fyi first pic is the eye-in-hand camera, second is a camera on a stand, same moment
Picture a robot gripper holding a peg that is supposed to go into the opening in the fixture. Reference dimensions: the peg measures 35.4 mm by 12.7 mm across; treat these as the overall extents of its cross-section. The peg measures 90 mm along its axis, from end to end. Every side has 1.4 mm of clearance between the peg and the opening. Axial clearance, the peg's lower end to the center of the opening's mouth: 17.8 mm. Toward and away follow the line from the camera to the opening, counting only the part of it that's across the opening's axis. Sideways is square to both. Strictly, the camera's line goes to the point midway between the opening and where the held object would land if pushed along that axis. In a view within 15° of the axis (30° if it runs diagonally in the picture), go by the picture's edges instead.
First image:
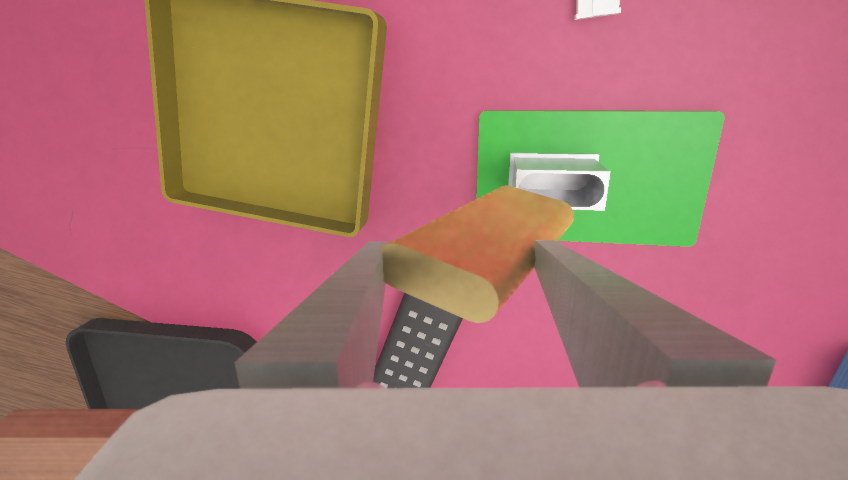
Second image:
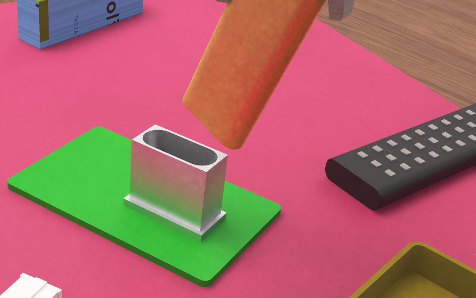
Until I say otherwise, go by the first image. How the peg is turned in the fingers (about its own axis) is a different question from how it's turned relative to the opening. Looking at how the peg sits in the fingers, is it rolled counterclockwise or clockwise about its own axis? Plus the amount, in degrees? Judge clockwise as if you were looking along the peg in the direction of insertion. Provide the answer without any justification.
Clockwise, 11 degrees
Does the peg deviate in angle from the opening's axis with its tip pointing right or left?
Right
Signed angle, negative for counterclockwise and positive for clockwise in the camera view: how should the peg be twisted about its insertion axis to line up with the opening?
-10°
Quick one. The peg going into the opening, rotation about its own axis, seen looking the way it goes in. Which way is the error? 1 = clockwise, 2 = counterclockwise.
1
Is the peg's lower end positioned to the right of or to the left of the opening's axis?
Left
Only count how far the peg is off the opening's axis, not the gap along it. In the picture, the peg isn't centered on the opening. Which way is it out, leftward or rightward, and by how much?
Leftward, 14.1 mm
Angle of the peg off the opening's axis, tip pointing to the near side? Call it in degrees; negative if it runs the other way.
-11
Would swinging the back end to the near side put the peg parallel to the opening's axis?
No
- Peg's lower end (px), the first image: (532, 207)
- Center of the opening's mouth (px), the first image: (560, 190)
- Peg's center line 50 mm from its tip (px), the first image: (490, 238)
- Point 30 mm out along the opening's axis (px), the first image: (571, 208)
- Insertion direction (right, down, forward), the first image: [0.16, -0.35, 0.92]
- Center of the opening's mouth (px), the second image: (179, 147)
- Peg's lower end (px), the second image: (213, 120)
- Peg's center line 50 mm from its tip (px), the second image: (257, 35)
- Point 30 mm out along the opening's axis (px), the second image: (184, 89)
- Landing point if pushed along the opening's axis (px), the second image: (209, 154)
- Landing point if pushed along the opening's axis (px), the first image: (529, 196)
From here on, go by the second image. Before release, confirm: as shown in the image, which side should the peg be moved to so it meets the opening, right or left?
Left
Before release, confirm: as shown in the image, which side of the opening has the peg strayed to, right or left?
Right
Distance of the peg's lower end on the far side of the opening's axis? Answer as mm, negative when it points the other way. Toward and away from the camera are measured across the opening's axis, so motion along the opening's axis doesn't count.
-4.1
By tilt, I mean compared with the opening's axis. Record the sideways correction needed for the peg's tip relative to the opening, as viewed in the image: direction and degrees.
Right, 16°
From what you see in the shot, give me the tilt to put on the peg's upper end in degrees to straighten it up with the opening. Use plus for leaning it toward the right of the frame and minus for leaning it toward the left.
-16°
